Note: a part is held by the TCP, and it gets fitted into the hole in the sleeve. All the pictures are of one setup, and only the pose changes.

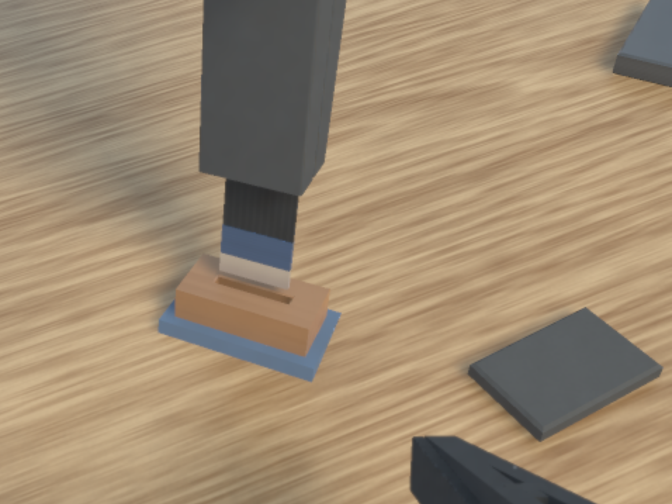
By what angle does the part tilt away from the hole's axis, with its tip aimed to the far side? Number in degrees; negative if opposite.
0

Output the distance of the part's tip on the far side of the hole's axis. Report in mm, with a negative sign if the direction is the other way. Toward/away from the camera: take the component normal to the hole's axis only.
0.0

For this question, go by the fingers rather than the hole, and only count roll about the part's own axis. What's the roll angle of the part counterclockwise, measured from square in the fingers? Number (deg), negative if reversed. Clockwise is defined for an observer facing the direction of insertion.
0
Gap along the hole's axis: 2.4 mm

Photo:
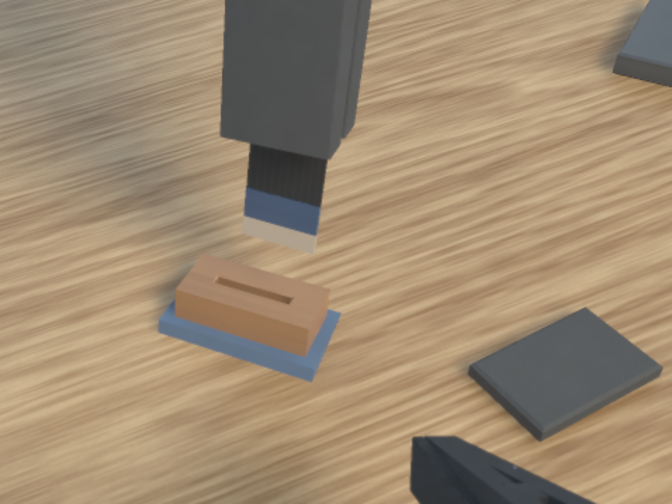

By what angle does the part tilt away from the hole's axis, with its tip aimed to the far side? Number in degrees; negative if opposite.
5

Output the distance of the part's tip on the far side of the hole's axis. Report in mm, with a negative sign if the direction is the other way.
-0.8

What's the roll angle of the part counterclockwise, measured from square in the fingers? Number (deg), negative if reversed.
0
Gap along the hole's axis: 11.3 mm

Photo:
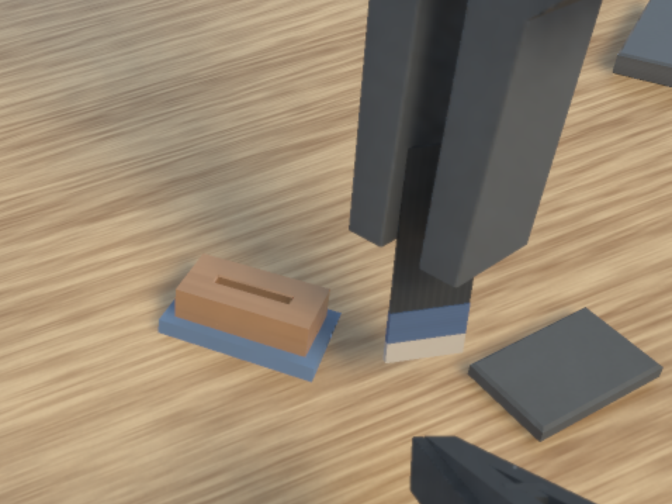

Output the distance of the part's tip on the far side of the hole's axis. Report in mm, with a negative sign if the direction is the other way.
-13.0

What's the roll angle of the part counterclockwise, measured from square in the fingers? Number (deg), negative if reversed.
-30
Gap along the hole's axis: 1.8 mm

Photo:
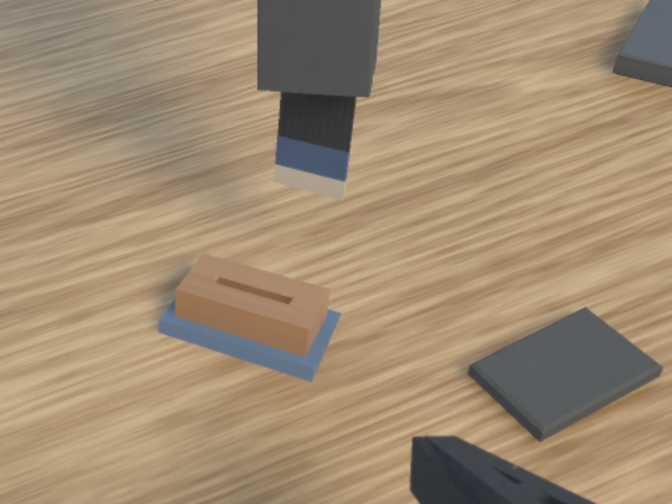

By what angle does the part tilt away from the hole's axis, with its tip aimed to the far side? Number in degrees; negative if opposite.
3

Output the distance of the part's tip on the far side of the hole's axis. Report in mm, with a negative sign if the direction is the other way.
10.3

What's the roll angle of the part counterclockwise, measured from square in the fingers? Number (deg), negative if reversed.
-12
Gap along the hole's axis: 16.3 mm

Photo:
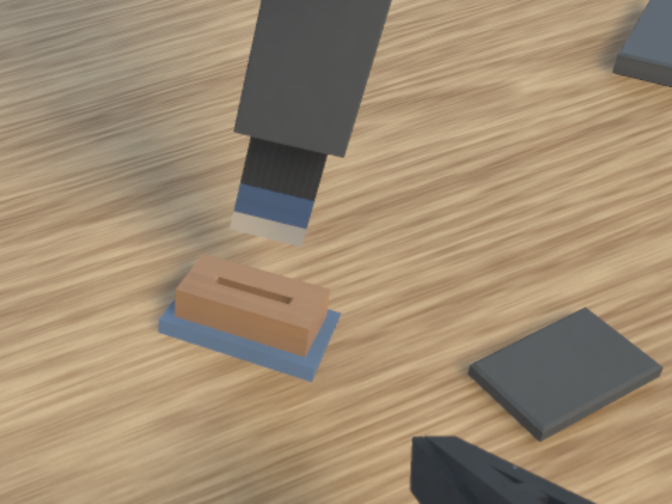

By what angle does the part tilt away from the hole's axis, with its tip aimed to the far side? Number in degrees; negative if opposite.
3

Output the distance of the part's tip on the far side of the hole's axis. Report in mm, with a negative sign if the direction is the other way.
2.1

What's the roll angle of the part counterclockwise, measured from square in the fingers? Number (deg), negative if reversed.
0
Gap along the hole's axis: 10.5 mm

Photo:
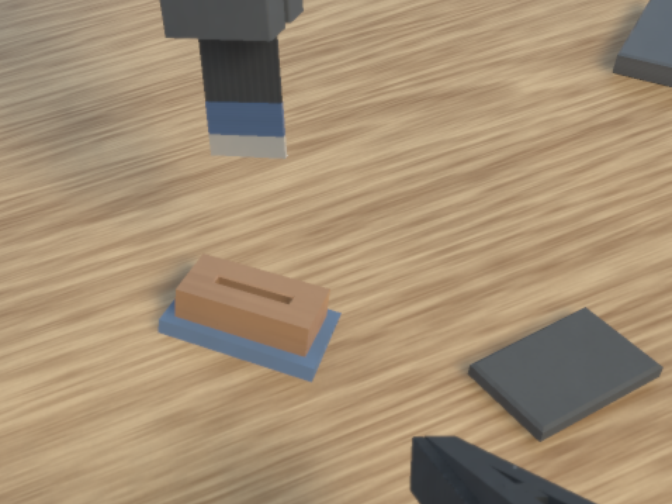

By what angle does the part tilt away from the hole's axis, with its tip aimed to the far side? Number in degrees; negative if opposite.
-2

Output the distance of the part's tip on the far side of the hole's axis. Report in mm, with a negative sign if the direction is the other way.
0.8
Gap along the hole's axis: 27.4 mm
